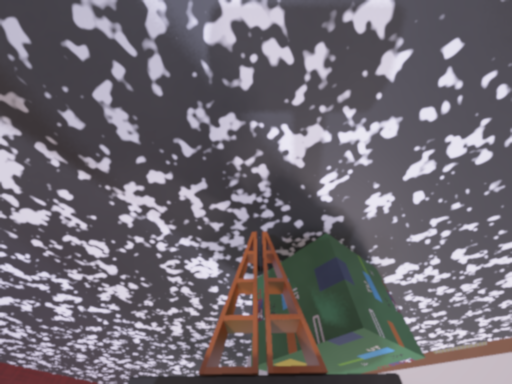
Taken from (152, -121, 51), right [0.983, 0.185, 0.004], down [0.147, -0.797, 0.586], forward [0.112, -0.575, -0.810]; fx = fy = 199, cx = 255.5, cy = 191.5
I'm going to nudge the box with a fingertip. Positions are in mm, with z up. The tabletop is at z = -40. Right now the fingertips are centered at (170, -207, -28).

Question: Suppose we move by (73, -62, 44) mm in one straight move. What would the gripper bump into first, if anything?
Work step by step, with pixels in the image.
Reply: Path of the gripper's tip: (259, 234) to (355, 369)
Height above the table: 12 mm to 56 mm
After 30 mm, a finger hits the box at (320, 343).
Answer: The box

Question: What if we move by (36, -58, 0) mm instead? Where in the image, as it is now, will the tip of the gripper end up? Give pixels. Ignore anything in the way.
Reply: (290, 291)

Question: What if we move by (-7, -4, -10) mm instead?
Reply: (247, 225)
